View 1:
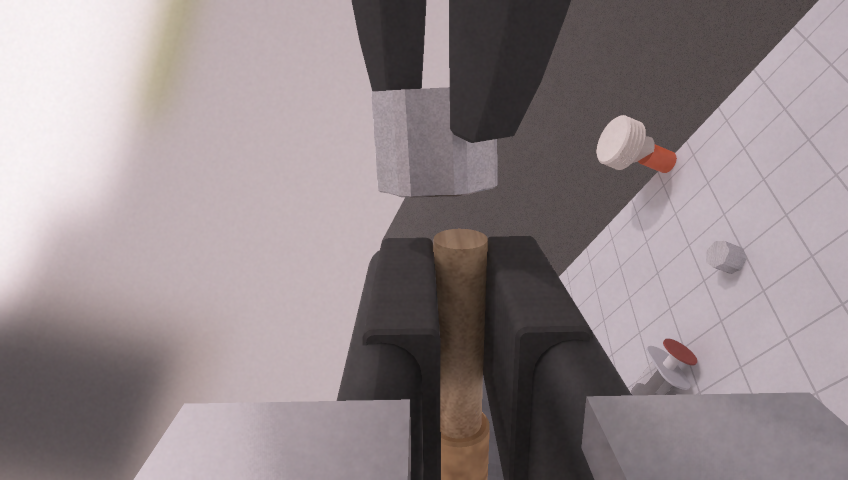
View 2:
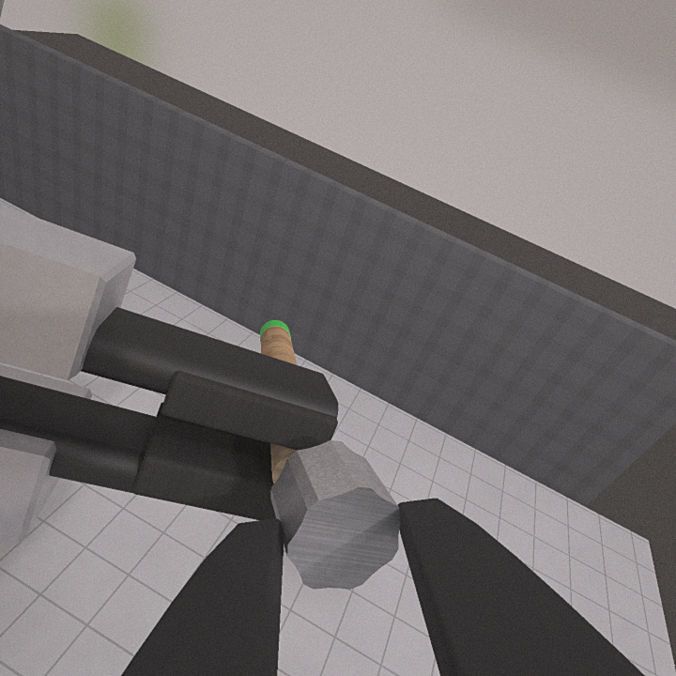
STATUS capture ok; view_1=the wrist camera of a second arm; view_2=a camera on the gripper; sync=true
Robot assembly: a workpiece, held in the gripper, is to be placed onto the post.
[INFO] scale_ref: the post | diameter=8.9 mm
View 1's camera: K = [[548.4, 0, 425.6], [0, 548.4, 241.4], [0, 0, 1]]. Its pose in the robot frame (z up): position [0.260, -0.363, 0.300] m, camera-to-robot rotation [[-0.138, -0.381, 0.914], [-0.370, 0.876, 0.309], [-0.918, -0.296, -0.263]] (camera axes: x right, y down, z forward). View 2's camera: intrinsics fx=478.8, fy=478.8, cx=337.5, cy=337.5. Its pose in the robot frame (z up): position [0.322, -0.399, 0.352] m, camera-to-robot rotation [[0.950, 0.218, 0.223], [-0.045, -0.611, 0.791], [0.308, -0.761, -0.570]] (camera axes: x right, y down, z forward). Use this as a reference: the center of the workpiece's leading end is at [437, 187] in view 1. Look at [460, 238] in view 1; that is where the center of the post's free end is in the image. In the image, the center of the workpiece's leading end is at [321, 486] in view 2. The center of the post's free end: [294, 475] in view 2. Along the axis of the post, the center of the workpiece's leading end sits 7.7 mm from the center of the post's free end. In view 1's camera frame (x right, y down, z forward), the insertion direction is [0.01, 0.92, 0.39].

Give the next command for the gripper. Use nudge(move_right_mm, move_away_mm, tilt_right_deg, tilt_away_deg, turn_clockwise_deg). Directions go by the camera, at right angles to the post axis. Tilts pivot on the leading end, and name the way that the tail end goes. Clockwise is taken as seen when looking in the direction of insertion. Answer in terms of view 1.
nudge(3.8, -3.5, 2, -8, 0)
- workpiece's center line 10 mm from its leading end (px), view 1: [434, 125]
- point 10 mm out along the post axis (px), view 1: [461, 179]
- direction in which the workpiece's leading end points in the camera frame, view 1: [0.05, 0.96, 0.26]
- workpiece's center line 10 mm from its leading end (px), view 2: [337, 518]
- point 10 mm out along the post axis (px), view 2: [297, 504]
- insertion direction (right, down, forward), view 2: [-0.16, -0.27, 0.95]
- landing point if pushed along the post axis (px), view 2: [317, 465]
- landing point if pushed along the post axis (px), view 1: [437, 230]
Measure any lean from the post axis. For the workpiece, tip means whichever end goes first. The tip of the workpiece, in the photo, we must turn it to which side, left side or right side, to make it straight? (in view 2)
right
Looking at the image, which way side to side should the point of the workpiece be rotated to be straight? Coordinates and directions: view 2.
Right
